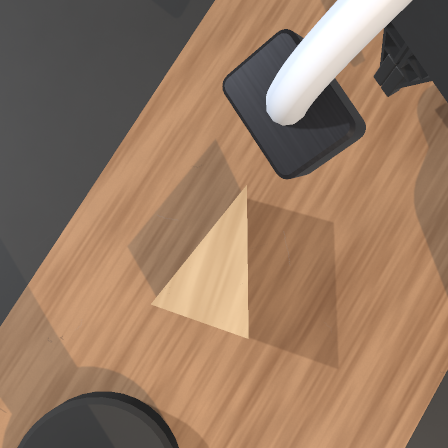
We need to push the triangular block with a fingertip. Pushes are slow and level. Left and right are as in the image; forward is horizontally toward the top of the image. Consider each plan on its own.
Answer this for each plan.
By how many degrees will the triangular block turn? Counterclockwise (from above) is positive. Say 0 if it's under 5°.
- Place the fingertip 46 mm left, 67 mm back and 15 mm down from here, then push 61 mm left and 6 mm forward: 38
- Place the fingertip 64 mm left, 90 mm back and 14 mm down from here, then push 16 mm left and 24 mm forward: 13
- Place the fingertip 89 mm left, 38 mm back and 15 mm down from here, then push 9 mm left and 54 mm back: -20
